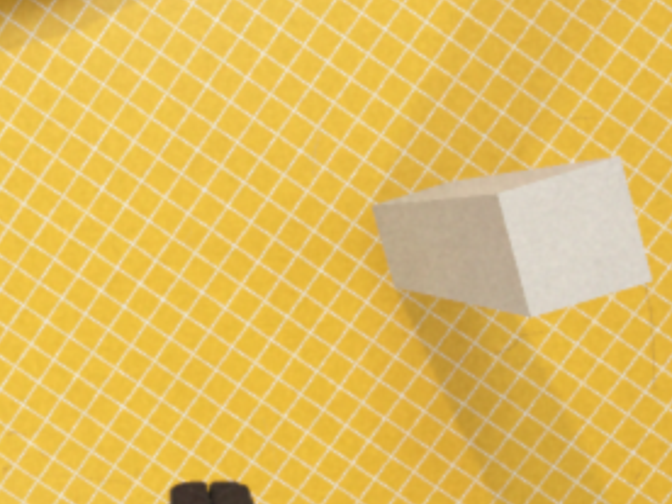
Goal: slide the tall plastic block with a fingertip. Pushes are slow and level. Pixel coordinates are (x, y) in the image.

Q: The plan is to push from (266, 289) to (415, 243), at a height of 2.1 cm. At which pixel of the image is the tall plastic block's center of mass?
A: (482, 235)

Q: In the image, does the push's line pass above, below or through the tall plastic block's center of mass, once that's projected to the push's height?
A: Through it

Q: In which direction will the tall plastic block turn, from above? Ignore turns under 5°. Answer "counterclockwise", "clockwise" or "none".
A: none
